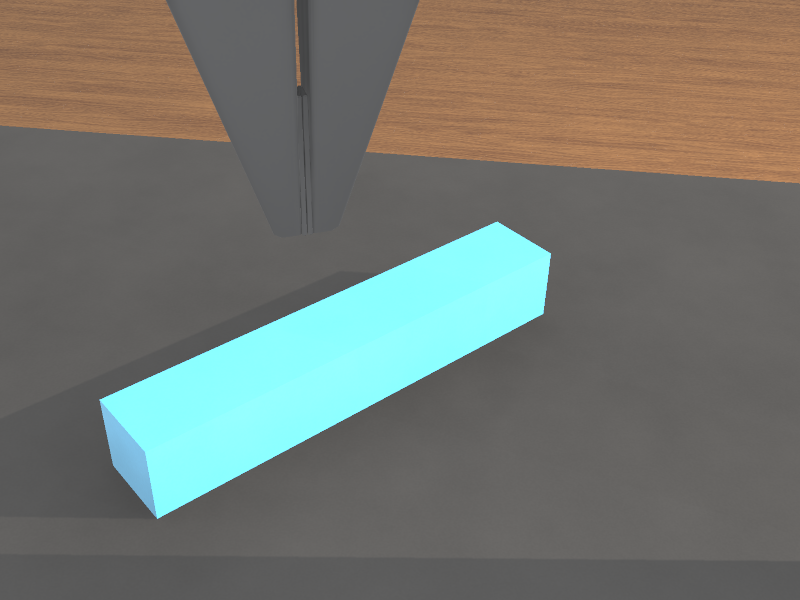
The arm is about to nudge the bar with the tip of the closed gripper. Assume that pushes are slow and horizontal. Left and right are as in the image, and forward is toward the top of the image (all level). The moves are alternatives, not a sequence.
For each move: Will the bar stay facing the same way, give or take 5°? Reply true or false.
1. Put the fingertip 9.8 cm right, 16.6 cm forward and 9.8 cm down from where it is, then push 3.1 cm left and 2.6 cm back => true
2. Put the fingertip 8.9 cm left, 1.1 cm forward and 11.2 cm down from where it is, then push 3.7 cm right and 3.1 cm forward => true
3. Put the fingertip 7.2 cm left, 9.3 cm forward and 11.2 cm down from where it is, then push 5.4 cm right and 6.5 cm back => false
